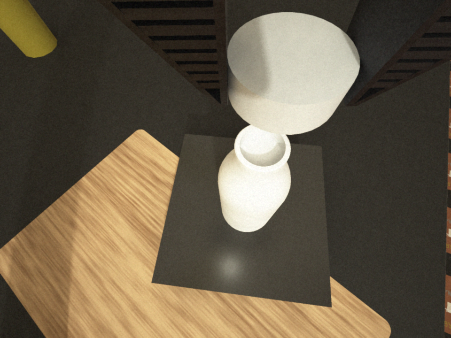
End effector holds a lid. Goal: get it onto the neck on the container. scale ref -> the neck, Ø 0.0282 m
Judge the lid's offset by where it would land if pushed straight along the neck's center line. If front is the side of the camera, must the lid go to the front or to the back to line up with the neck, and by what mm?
To the back, 4.2 mm.

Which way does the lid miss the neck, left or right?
right

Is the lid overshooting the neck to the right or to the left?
right

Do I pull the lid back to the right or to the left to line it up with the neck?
left
